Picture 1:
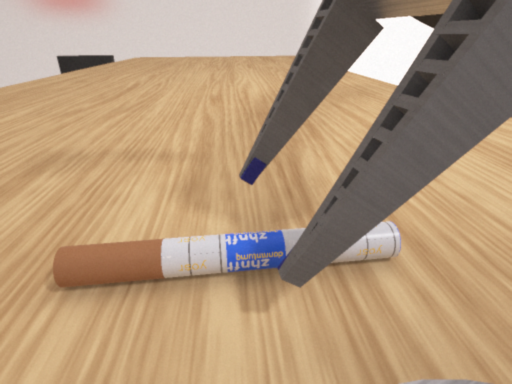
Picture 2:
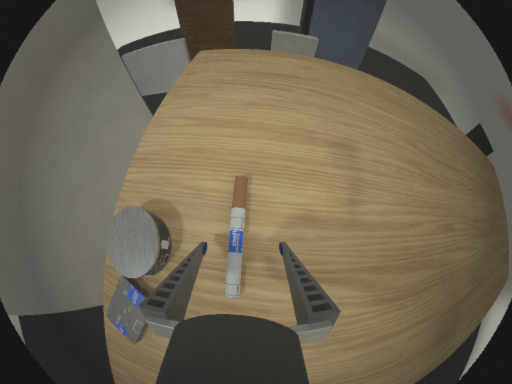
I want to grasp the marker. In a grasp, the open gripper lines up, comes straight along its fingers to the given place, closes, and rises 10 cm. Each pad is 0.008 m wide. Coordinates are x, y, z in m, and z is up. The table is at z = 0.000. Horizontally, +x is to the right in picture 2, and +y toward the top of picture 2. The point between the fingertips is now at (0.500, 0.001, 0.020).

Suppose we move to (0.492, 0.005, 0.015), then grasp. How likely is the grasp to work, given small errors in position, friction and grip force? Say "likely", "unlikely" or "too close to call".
unlikely
